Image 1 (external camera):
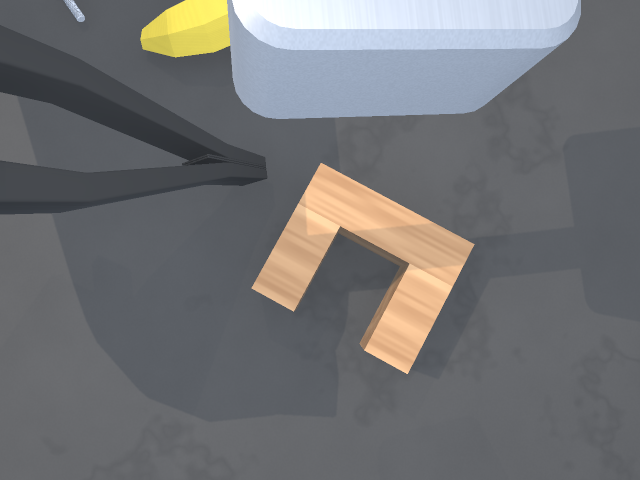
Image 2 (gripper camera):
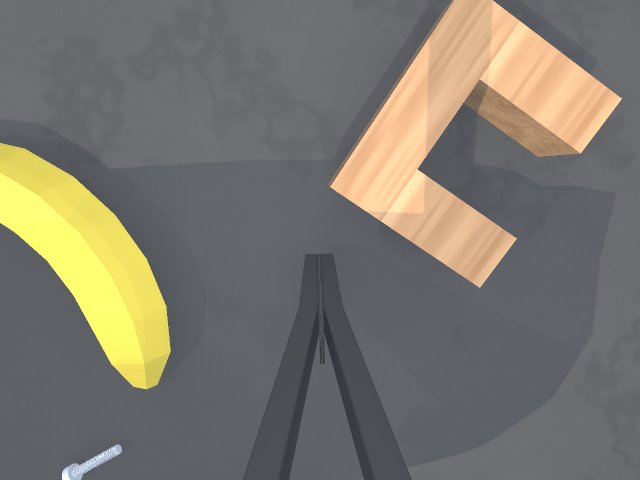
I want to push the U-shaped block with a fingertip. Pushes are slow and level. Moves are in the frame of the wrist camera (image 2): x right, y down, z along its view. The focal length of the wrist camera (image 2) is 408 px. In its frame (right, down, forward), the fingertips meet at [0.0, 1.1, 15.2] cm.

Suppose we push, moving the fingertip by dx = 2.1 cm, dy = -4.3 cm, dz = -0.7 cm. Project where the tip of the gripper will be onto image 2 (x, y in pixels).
[377, 150]

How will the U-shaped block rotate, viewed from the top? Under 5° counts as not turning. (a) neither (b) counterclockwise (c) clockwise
c

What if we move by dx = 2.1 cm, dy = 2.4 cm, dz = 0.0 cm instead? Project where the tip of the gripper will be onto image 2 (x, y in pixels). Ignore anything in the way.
[376, 333]
